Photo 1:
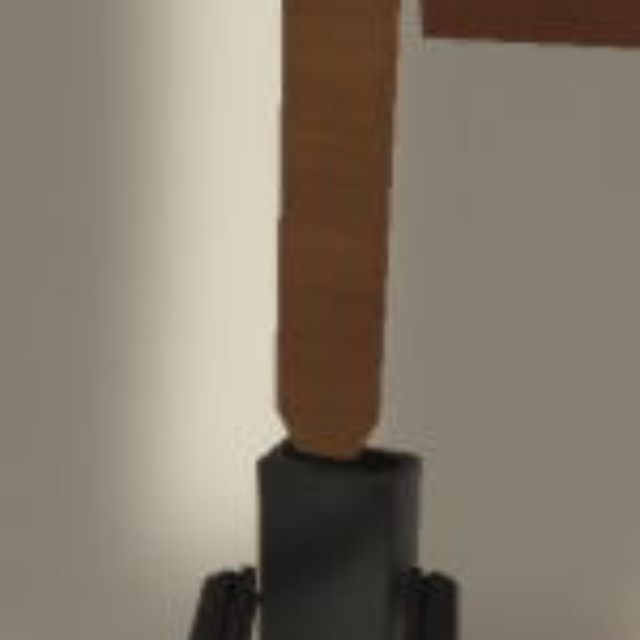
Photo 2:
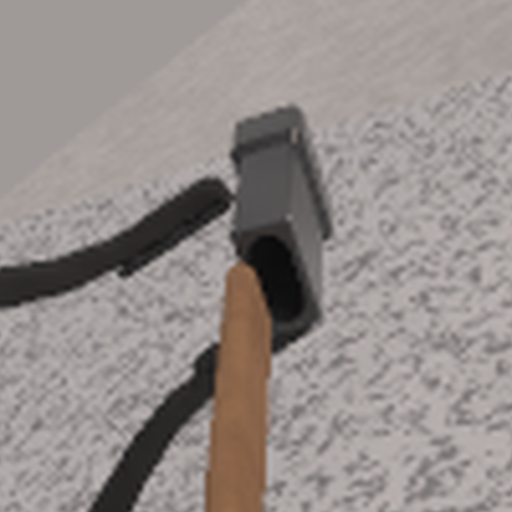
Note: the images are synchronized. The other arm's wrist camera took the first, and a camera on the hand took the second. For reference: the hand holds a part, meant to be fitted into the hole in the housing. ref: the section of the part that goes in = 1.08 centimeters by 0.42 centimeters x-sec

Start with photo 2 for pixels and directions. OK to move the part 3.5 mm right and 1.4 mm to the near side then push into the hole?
Yes. It's already straight, so go ahead.
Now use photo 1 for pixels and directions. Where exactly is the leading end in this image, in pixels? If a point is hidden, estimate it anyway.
x=325, y=451
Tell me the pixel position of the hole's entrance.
x=340, y=456
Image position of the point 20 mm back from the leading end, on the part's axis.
x=332, y=253
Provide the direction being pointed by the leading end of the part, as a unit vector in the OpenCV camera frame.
[-0.07, 0.90, 0.43]
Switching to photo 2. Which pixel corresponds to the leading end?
x=249, y=291
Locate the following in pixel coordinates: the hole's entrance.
x=276, y=279
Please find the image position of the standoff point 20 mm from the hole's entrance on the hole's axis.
x=273, y=333
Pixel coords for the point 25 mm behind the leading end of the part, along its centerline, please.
x=244, y=365
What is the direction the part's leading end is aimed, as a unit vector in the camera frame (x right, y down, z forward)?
[-0.02, -0.55, 0.84]
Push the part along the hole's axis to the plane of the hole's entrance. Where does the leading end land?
x=250, y=286
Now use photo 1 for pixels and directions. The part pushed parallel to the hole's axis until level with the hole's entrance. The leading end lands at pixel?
x=325, y=468
